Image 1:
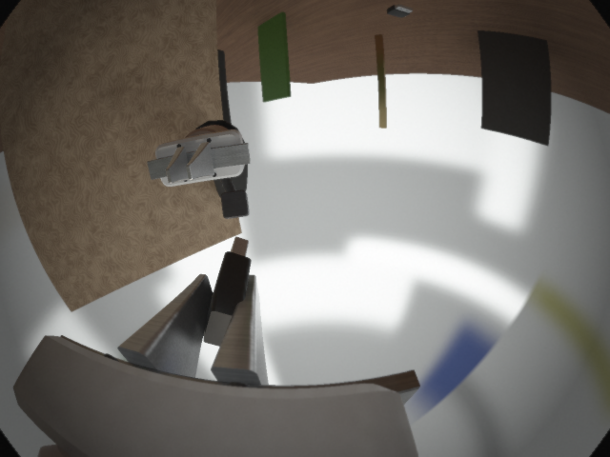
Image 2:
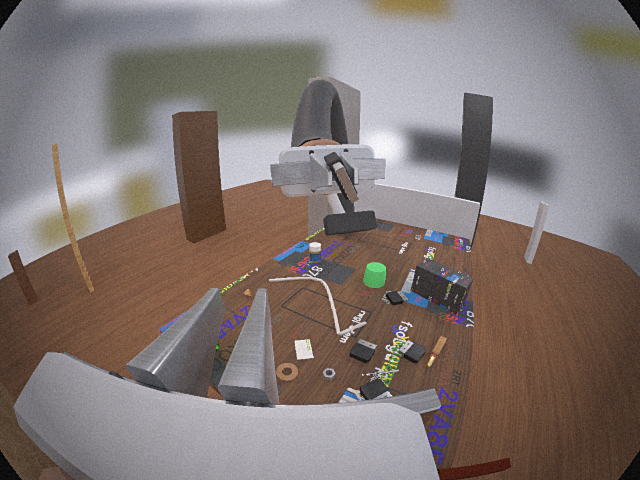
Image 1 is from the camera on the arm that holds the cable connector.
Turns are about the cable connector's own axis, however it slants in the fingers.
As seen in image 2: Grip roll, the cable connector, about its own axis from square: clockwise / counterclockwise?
counterclockwise
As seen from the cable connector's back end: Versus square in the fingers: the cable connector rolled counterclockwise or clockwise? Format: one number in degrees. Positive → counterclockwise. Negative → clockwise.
-26
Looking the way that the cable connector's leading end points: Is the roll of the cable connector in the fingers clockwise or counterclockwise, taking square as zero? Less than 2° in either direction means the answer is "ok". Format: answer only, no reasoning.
clockwise
